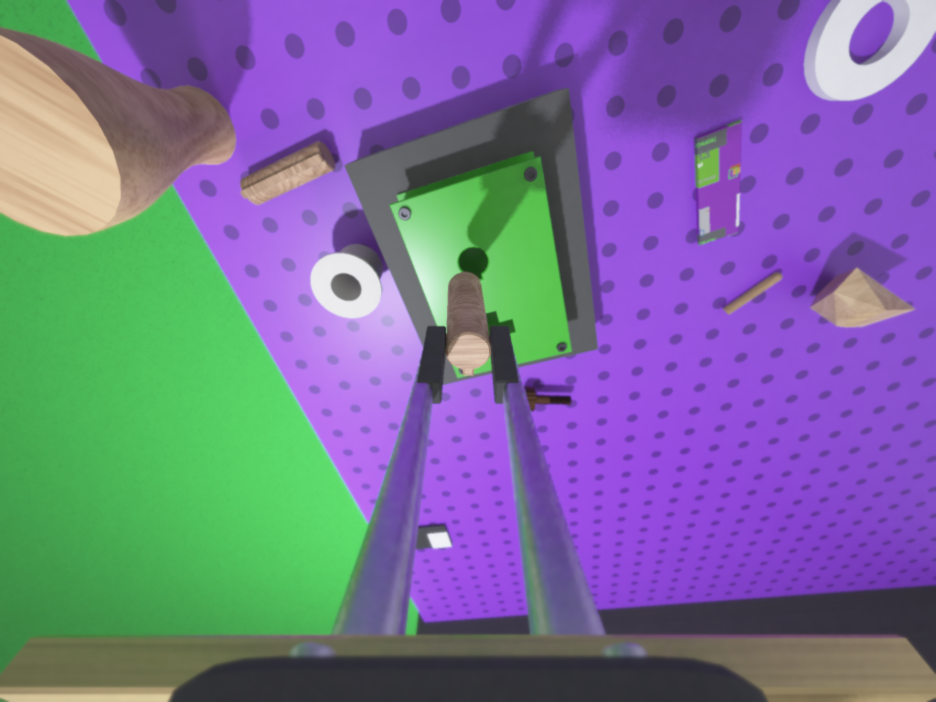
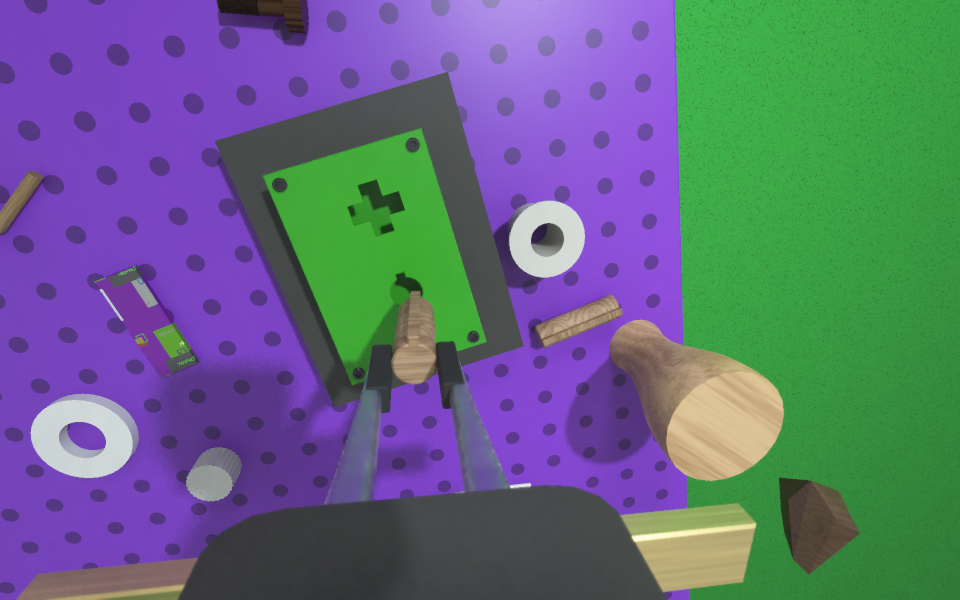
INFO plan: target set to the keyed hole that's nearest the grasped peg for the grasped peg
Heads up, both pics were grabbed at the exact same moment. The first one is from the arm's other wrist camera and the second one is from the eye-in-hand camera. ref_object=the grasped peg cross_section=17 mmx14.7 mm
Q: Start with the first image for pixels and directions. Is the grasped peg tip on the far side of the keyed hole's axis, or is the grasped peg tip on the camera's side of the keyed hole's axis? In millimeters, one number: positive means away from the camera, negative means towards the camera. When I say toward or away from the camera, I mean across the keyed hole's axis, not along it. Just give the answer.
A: 0
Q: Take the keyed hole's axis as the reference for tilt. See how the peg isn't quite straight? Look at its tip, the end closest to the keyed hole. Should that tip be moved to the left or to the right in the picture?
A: Right
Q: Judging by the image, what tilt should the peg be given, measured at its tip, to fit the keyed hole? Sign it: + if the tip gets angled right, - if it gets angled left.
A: 2°
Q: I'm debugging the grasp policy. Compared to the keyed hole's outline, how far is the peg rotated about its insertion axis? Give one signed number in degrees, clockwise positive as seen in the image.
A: 16°
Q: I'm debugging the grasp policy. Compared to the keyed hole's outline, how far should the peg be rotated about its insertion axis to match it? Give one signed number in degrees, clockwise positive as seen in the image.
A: -16°
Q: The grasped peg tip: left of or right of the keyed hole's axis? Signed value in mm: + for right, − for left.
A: -4
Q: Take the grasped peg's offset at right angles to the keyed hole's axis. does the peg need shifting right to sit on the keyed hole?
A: yes
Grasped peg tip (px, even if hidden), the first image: (464, 287)
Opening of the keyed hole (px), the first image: (473, 262)
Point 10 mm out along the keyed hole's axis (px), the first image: (473, 269)
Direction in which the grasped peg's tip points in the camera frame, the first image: [-0.03, -0.56, 0.83]
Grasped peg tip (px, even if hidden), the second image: (416, 312)
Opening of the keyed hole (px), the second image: (406, 293)
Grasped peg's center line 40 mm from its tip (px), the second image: (414, 352)
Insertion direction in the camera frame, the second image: [-0.14, -0.32, 0.94]
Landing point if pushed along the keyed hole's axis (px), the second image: (415, 291)
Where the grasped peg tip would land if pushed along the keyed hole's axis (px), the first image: (465, 263)
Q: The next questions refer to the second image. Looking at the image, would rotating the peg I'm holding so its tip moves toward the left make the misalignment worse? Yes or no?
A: No
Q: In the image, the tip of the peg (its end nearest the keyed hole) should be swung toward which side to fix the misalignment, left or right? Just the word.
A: left
